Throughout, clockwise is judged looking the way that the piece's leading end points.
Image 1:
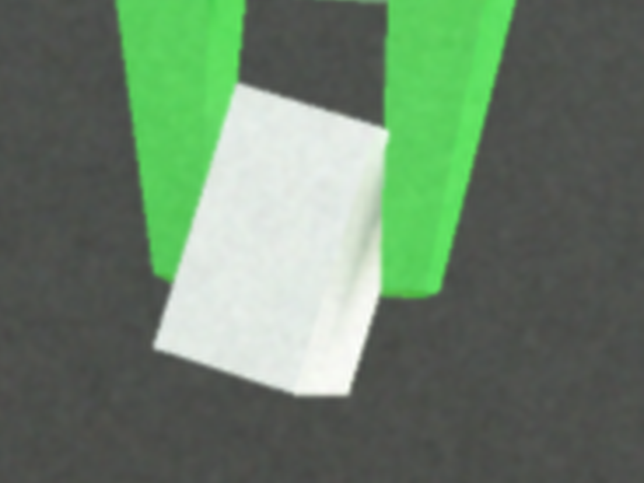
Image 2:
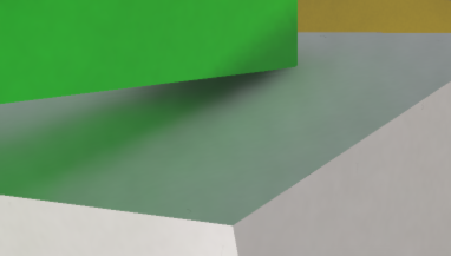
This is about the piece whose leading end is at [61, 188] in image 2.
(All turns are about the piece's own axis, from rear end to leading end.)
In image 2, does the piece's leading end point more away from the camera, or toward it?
away

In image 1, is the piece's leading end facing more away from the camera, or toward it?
toward

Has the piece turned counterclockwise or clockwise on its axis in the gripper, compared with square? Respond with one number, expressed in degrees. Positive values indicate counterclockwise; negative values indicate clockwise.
14
